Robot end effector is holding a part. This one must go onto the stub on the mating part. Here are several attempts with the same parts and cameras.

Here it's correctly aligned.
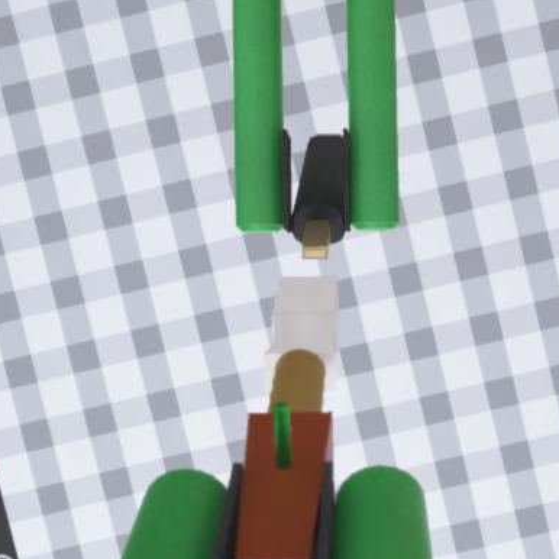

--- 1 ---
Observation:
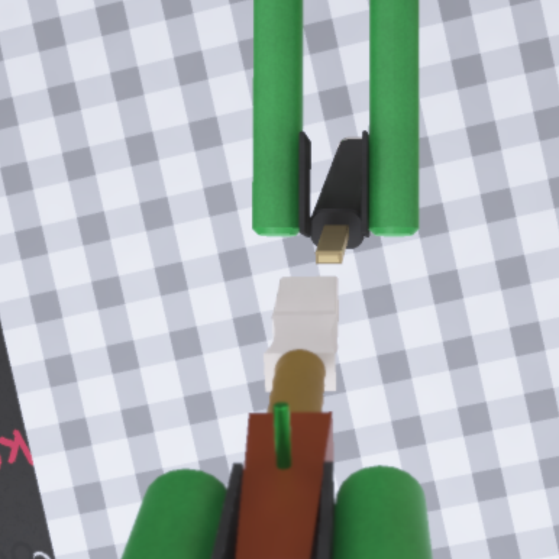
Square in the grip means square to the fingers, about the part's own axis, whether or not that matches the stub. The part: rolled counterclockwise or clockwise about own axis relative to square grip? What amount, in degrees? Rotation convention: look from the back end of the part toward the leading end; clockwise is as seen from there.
0 deg
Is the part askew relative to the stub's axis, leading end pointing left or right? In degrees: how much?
left, 4 deg
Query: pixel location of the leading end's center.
(309, 296)
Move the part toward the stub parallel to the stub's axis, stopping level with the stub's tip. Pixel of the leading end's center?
(320, 261)

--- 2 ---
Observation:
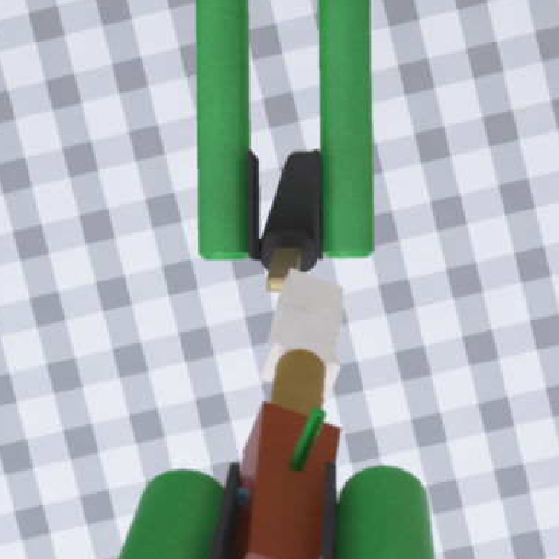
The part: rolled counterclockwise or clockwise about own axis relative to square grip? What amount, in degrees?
clockwise, 23 deg
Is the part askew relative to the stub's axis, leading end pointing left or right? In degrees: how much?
0 deg
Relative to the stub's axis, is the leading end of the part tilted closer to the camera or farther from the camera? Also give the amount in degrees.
0 deg
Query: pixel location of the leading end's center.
(309, 296)
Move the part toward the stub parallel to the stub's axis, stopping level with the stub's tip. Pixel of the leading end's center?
(311, 282)

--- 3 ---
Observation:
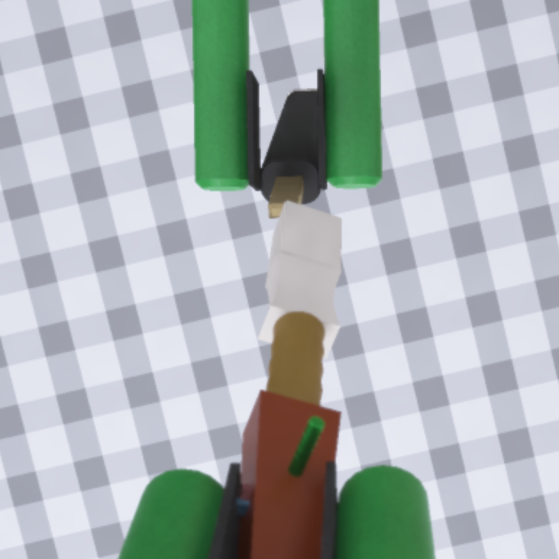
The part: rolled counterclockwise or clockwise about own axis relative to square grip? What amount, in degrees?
clockwise, 21 deg
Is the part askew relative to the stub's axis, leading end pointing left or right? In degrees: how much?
left, 3 deg
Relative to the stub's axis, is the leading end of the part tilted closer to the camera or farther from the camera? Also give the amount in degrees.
closer, 11 deg
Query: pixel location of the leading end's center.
(307, 226)
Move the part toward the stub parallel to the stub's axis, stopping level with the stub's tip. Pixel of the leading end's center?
(307, 222)

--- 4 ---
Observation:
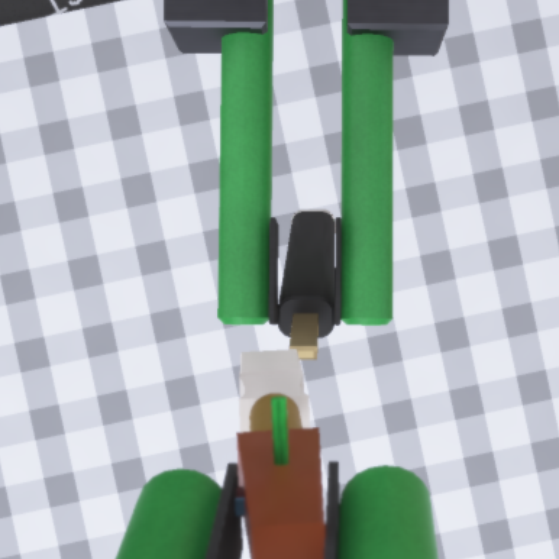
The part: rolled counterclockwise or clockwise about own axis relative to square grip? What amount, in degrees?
counterclockwise, 1 deg
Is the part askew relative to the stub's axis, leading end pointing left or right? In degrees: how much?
left, 4 deg
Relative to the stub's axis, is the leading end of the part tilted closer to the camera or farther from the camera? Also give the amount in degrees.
farther, 11 deg
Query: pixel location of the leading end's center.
(269, 370)
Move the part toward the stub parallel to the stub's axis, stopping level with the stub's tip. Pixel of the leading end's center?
(271, 359)

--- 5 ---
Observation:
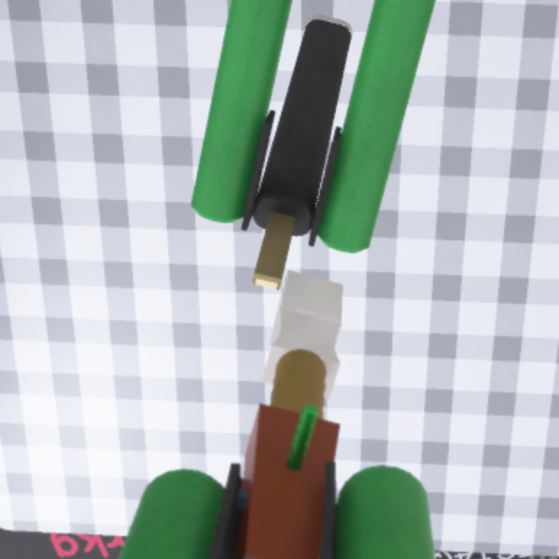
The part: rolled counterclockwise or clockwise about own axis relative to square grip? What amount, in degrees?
clockwise, 17 deg
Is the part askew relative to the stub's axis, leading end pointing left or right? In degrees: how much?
left, 1 deg
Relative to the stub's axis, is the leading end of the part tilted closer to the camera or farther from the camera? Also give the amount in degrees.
farther, 22 deg
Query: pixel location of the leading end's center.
(310, 296)
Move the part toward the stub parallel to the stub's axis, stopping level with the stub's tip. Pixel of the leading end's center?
(312, 284)
